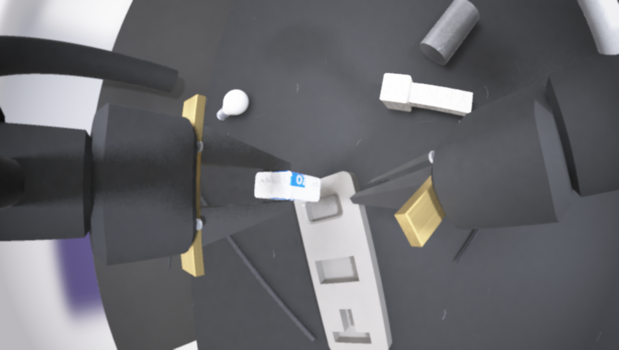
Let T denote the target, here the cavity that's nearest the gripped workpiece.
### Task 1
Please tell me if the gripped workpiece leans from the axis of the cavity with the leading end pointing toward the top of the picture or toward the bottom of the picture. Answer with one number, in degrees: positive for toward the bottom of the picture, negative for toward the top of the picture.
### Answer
5

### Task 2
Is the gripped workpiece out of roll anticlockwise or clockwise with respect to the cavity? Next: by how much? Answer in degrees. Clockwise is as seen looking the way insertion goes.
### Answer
Clockwise, 16°

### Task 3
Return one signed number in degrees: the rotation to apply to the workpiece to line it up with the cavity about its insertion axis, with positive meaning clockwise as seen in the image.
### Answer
-16

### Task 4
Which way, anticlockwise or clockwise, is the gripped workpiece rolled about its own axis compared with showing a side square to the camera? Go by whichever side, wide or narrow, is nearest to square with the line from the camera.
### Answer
Anticlockwise

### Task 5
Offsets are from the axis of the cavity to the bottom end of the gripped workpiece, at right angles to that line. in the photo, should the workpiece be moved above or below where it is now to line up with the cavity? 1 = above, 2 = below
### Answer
2

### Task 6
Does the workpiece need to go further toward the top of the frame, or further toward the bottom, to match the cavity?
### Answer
Further toward the bottom

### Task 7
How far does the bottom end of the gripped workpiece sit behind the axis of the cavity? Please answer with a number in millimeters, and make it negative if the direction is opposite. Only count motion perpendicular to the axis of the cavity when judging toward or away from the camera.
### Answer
4.1

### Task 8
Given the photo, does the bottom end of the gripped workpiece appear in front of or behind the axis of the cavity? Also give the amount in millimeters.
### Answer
Behind, 4.1 mm
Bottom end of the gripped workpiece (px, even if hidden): [302, 189]
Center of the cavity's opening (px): [321, 208]
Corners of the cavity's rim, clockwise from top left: [303, 202], [336, 192], [341, 215], [307, 223]
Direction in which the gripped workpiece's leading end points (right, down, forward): [0.56, 0.11, 0.82]
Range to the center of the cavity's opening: 20.1 cm
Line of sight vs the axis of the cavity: 30°
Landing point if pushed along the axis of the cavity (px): [315, 189]
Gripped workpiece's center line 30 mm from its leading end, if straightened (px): [277, 189]
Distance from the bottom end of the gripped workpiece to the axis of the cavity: 17.3 mm
